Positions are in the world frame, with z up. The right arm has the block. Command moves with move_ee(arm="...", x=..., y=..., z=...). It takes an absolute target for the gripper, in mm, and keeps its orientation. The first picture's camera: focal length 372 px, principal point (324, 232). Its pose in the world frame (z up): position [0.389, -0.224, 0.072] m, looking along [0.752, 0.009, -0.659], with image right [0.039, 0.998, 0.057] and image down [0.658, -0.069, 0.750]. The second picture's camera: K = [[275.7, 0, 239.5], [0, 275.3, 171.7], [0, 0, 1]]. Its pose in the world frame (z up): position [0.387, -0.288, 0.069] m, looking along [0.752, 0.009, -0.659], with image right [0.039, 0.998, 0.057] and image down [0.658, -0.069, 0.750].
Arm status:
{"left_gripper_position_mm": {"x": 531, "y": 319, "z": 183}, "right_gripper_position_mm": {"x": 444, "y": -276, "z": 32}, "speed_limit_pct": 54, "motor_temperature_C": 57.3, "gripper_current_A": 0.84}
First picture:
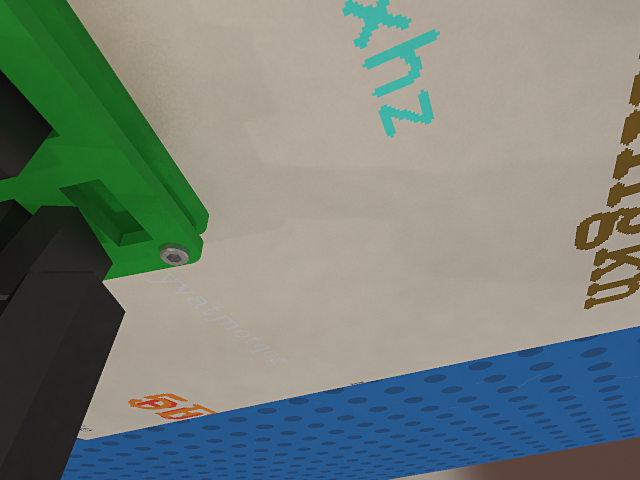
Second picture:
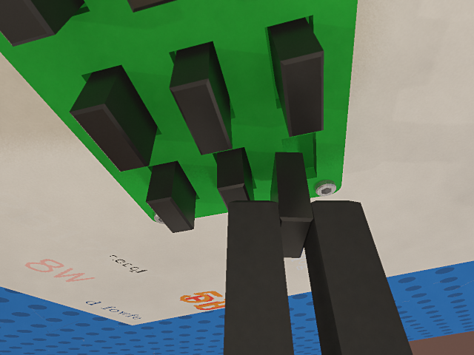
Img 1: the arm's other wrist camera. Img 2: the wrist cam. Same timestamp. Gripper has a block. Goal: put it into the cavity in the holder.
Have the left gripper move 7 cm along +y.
move_ee(arm="left", x=531, y=389, z=183)
